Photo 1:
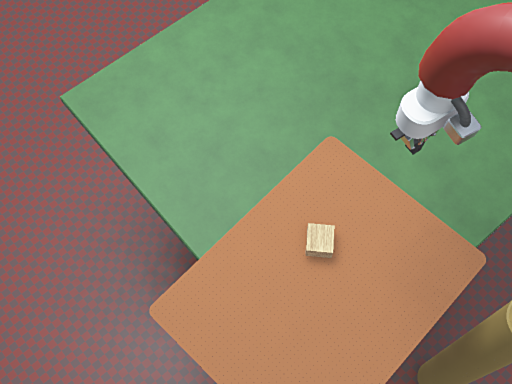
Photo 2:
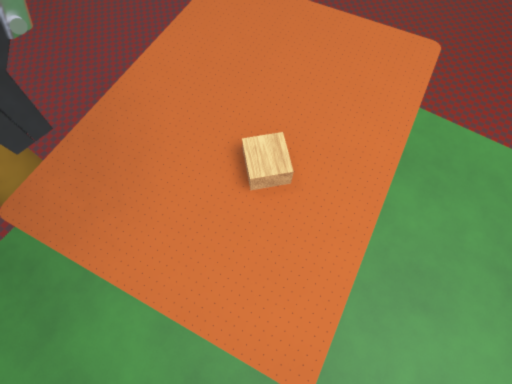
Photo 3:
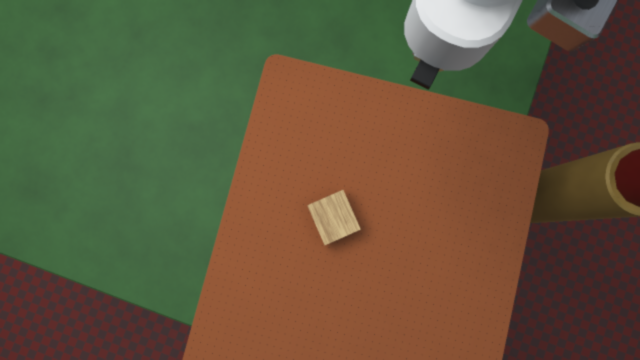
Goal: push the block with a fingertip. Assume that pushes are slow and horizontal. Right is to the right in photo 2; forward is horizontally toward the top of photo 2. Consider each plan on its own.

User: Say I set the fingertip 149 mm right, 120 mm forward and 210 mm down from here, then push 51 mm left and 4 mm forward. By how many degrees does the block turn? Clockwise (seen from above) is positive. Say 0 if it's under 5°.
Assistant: -46

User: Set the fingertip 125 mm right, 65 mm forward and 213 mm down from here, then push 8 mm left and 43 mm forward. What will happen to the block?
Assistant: It slides, and turns counterclockwise by about 45° (seen from above).

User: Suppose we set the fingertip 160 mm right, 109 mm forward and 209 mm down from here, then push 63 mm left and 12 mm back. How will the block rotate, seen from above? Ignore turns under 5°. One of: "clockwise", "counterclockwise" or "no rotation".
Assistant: clockwise
